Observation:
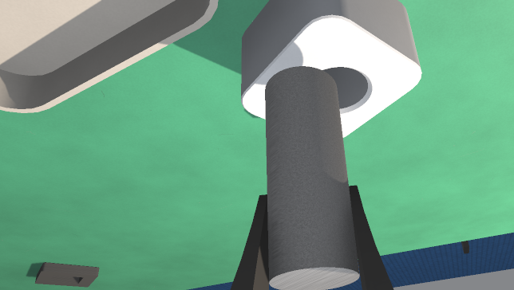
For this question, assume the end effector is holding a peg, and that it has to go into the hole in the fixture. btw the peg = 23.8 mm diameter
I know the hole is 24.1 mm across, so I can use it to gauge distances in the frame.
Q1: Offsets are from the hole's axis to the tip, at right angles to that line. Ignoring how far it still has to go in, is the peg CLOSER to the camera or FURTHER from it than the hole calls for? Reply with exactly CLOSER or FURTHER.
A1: CLOSER

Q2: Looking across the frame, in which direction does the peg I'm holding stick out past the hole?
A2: To the left.
